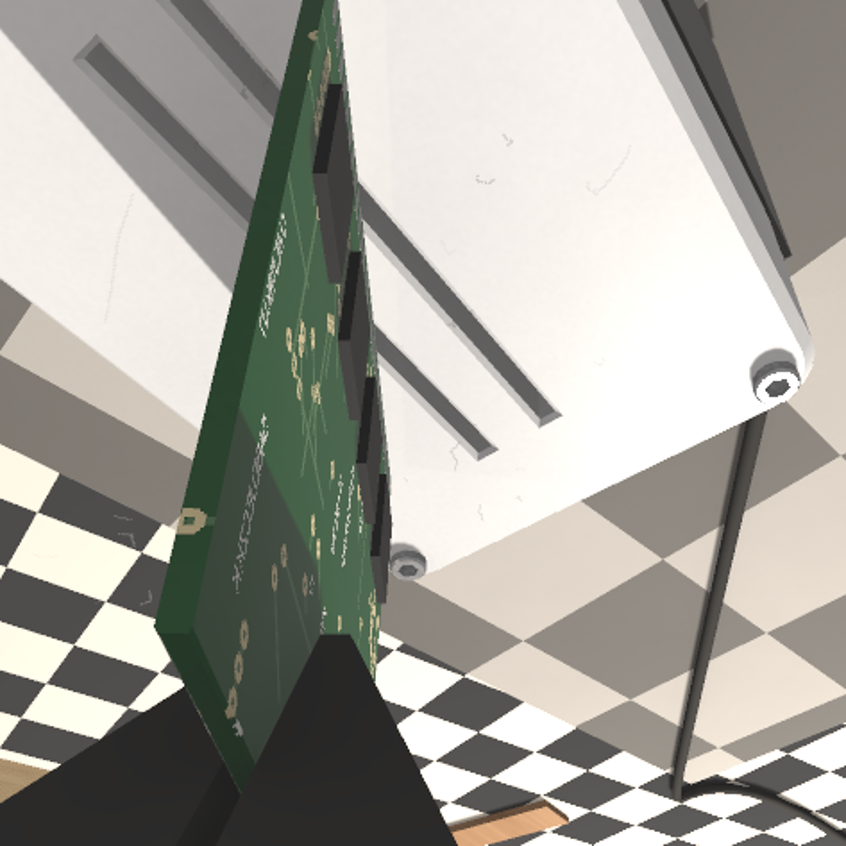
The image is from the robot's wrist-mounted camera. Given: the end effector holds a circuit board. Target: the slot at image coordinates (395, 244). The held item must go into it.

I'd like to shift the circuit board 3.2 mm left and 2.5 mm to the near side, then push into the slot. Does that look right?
Not yet. That move goes the wrong way. Tilt the circuit board's back end 2 degrees right, pivoting on its leading end. Roll it 36 degrees counterclockwise, as seen from its back end. Move the circuit board 3.2 mm right and 2.5 mm to the near side. Then push it straight in.
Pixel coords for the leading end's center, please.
(362, 286)
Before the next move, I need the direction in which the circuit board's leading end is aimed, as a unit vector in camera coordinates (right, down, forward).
[0.01, -0.84, 0.54]
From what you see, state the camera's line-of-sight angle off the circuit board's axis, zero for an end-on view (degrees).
37
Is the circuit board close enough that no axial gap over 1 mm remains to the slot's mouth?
no
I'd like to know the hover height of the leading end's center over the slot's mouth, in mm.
4.1
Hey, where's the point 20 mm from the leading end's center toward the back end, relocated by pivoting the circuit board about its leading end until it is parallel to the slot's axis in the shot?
(353, 421)
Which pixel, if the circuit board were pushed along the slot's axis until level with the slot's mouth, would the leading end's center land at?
(363, 262)
